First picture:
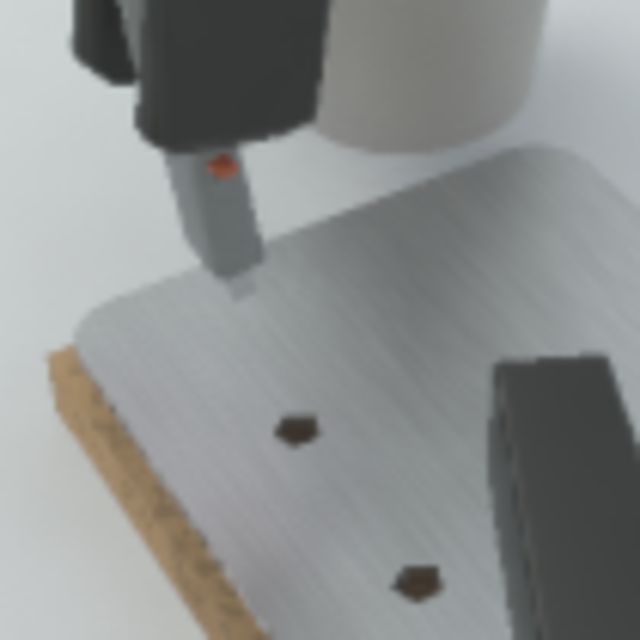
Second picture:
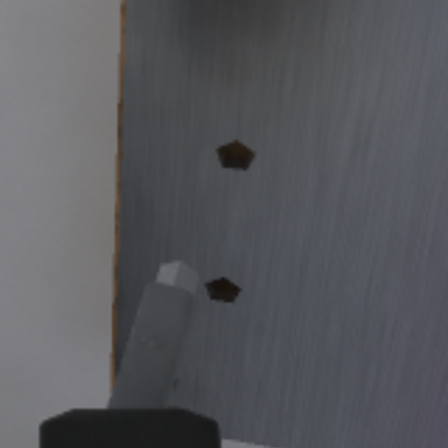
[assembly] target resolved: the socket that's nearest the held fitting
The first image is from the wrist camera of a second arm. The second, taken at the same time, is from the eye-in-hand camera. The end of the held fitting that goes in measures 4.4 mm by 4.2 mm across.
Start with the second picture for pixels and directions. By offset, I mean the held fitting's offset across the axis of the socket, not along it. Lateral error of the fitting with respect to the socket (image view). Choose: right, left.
Left
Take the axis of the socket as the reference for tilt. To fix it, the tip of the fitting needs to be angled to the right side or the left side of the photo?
It needs to be angled to the left side.
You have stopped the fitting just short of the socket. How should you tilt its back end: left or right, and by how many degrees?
Right, 7°
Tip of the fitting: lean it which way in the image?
Left
